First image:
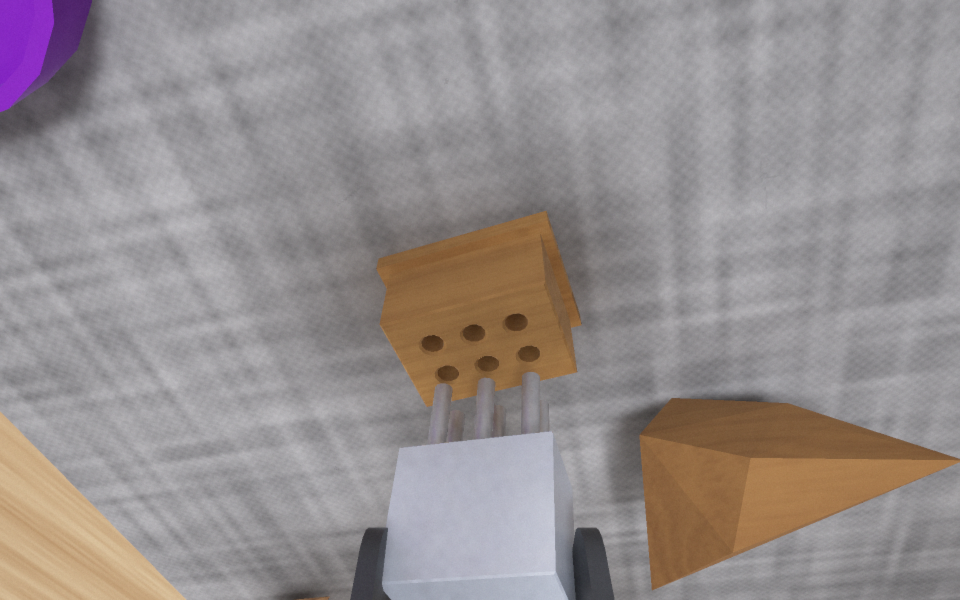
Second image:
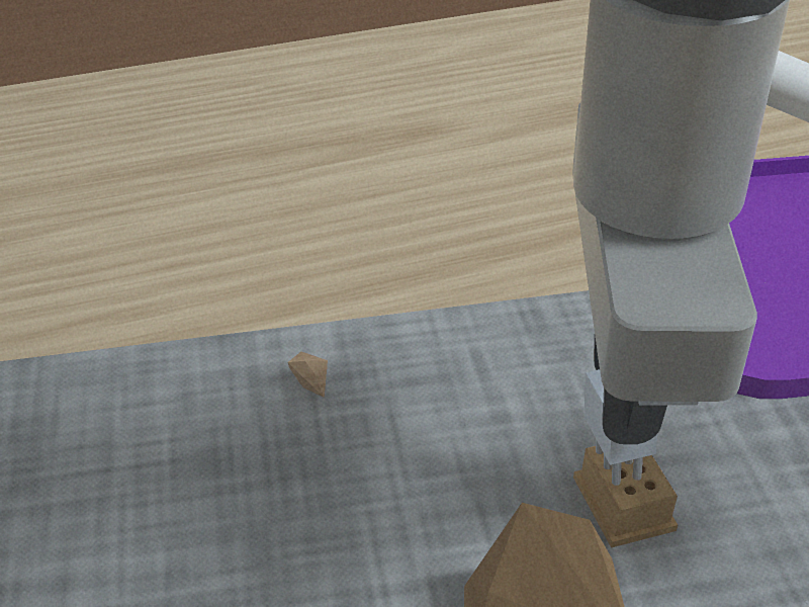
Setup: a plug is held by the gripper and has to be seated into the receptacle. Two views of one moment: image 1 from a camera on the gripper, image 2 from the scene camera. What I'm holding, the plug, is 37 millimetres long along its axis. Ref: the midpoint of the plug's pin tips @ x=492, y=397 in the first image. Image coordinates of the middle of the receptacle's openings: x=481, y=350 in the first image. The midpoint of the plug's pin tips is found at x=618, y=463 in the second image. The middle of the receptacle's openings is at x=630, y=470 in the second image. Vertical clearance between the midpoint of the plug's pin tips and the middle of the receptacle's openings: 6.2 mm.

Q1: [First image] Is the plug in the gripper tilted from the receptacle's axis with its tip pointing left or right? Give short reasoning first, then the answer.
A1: Tip at x=492, y=397
30 mm back along its center line: x=482, y=557
If it were straight, that would be at x=492, y=548
The difference has a component of 9.8 px left
At about 6.79 px/mm, that's 9.8 / 6.79 = 1.4 mm
Its back end leans asin(1.4 / 30) = 3° that way, so its tip points right
=> Right
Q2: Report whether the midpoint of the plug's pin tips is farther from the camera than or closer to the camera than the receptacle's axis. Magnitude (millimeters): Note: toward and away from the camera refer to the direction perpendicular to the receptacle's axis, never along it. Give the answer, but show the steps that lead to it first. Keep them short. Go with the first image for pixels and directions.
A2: The first image: tip at x=492, y=397, receptacle at x=481, y=350
The second image: tip at x=618, y=463, receptacle at x=630, y=470
Let g be the gap along the axis, d the offset away from the first image's camera, and s the offset to the right in the first image
s ≈ 2.1 mm
In the first image it looks 8.4 mm out along the axis: 0.68 g + 0.74 d - 0.01 s = 8.4
In the second image it looks -4.9 mm across the axis (right is positive): -0.96 d + 0.28 s = -4.9
Solving: g = 6.2 mm, d = 5.7 mm
=> Farther, 5.7 mm
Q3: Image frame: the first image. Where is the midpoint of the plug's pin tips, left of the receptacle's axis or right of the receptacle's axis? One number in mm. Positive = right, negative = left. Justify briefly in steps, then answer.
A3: Tip at x=492, y=397, receptacle at x=481, y=350
Gap along the axis ≈ 6.2 mm
Pushed straight in, it lands at x=492, y=372
Its miss has a component of 11.4 px right
Scale that way ≈ 5.38 px/mm
Offset = 11.4 / 5.38 = 2.1 mm
=> 2.1
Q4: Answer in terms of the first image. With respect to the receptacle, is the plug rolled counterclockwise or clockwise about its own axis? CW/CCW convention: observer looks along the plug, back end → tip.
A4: Clockwise
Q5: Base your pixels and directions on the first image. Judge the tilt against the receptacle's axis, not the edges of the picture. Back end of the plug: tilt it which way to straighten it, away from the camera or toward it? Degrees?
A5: Toward the camera, 6°
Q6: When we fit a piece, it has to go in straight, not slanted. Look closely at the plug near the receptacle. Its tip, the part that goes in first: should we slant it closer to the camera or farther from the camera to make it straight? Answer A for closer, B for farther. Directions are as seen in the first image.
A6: B
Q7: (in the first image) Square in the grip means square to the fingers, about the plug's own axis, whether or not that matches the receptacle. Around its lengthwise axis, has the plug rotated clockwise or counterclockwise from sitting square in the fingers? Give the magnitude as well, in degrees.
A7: Counterclockwise, 15°
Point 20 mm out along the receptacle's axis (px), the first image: x=479, y=435
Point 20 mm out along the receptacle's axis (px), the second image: x=638, y=434
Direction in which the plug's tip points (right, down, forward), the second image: [0.09, 0.78, 0.61]
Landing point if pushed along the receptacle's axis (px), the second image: x=615, y=474
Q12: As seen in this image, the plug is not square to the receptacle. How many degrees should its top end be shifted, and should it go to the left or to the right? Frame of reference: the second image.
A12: 6 degrees, to the right
